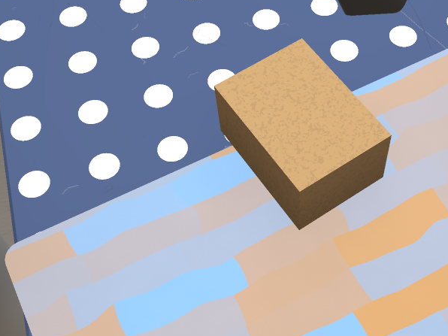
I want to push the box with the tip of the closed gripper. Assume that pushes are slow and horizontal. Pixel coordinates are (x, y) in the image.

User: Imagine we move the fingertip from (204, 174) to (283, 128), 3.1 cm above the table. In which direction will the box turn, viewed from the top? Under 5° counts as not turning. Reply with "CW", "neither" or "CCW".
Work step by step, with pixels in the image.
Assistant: In the image, it goes mostly right.
The center of mass is at (300, 132). Projected to the push's height, it's at (300, 119).
The push's line passes through the center of mass.
Pushing right, through the center of mass, slides it with almost no turn.
Answer: neither
